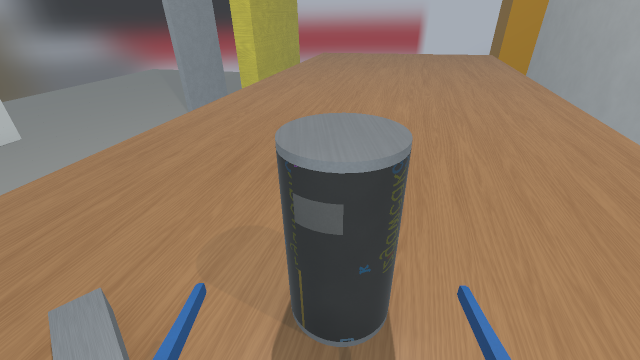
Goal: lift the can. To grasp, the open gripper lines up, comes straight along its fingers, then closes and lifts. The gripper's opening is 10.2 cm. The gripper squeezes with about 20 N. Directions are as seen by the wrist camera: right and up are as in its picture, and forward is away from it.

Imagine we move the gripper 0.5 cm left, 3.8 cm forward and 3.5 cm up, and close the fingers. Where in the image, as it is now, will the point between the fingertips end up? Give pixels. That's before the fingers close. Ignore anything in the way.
[319, 197]

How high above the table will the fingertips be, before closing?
8.8 cm

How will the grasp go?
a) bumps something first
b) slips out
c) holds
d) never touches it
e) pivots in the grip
c
